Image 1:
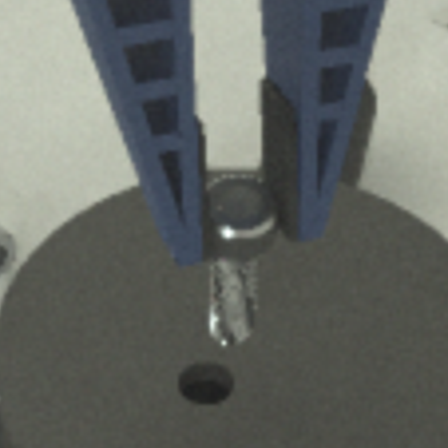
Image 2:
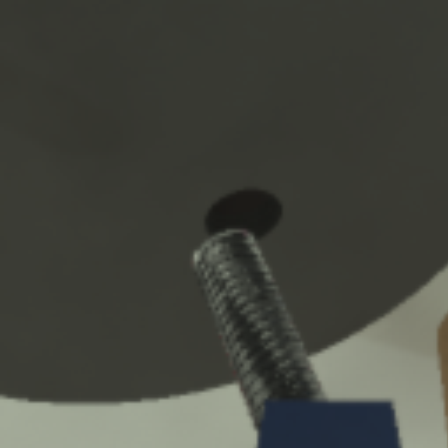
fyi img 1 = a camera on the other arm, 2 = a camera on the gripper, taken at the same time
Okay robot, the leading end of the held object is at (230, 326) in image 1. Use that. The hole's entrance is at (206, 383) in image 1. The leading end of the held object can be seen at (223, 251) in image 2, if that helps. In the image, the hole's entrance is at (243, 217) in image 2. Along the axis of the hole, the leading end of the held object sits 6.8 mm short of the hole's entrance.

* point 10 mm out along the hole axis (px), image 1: (207, 331)
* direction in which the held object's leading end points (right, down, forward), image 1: [-0.08, 0.52, 0.85]
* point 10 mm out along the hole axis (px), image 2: (262, 303)
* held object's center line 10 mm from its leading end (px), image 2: (263, 346)
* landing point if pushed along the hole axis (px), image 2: (212, 193)
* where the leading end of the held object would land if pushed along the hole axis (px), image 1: (228, 361)
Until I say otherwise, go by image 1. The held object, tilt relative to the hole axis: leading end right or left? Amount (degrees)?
left, 1.4 degrees
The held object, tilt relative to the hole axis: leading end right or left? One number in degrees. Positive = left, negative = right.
1.4
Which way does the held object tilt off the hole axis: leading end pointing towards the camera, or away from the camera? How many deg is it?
away, 9.8 degrees
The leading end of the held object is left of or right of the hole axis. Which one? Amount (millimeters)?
right, 2.9 mm
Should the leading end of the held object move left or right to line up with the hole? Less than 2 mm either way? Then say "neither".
left
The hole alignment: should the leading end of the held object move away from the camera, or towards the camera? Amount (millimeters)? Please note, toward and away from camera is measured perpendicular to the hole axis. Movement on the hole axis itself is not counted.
towards, 4.0 mm
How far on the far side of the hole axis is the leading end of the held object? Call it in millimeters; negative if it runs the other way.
4.0
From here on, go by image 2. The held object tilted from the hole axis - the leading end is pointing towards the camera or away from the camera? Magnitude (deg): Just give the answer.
towards, 2.8 degrees
